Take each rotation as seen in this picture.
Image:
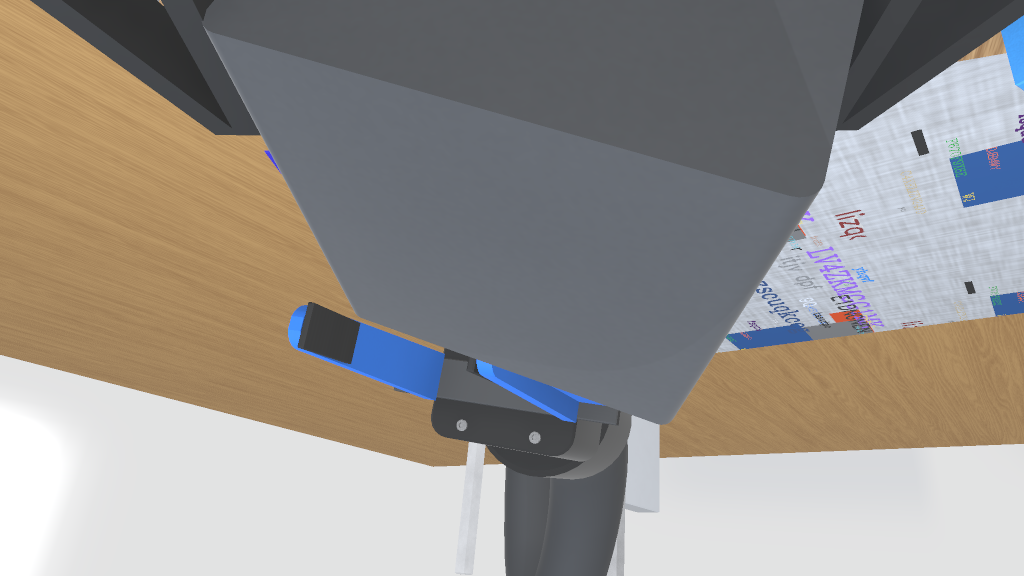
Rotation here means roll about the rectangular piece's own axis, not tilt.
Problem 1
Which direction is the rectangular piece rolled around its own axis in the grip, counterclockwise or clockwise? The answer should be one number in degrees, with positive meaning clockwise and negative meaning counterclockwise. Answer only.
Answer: 22
